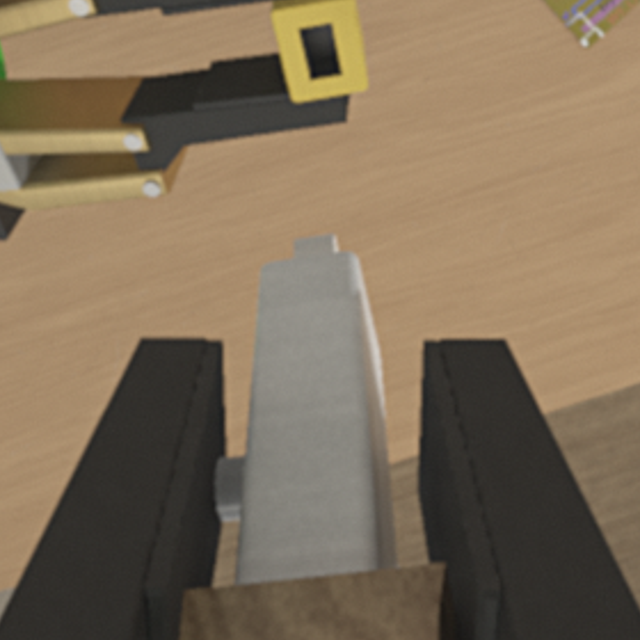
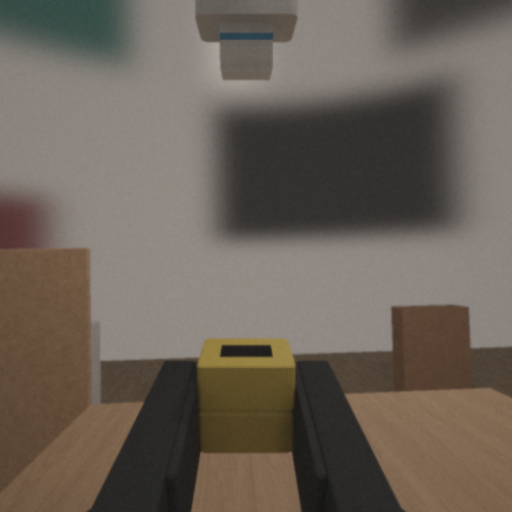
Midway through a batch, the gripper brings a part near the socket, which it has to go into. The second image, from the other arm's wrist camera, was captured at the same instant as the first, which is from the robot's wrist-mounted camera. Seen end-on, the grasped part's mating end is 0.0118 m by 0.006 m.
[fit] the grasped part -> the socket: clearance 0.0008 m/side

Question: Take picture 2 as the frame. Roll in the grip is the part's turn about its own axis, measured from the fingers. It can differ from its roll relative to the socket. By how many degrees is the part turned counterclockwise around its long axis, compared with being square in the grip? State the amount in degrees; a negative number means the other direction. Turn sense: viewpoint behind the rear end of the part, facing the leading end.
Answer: 11
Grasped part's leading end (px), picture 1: x=321, y=264
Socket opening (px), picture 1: x=320, y=52
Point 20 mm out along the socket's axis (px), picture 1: x=320, y=99
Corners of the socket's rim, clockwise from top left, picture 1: x=297, y=28, x=332, y=22, x=343, y=75, x=310, y=81
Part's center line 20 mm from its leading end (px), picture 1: x=322, y=372
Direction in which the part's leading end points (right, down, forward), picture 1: [0.00, -0.54, 0.84]
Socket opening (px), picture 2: x=246, y=350
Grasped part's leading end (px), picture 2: x=246, y=76
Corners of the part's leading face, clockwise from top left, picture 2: x=221, y=71, x=271, y=71, x=269, y=80, x=223, y=80
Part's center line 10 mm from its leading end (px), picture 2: x=246, y=29
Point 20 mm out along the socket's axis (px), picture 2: x=246, y=275
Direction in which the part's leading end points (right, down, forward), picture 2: [0.00, 0.99, 0.15]
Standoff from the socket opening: 67 mm
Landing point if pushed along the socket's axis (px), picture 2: x=246, y=350
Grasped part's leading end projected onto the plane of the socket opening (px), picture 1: x=320, y=52
